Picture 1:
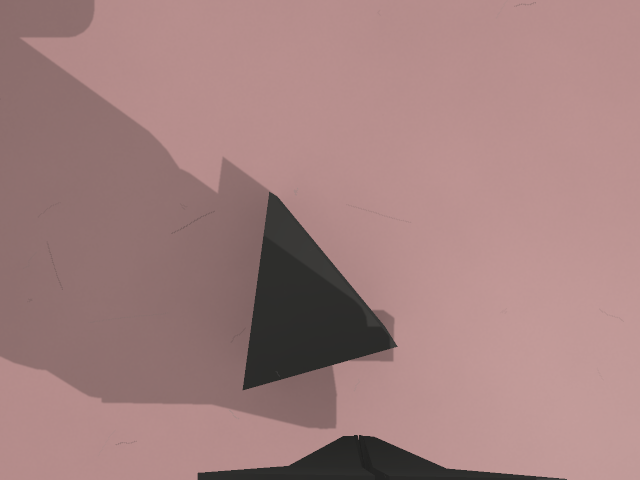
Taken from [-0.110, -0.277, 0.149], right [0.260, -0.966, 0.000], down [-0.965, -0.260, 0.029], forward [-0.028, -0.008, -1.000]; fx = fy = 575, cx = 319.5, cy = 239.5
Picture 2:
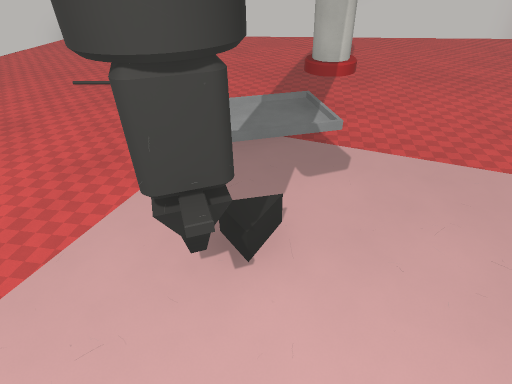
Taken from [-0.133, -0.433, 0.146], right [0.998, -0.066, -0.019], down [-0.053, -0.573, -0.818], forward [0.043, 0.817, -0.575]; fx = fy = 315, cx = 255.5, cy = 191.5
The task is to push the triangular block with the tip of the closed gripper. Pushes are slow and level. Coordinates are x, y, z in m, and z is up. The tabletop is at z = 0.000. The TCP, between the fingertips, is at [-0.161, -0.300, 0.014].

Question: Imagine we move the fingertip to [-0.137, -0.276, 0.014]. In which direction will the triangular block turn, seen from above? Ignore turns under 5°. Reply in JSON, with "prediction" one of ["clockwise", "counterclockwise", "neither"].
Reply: {"prediction": "clockwise"}

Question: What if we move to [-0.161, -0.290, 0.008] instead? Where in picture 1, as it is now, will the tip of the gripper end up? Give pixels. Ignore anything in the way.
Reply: [320, 433]

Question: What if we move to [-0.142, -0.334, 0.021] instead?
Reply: [527, 425]
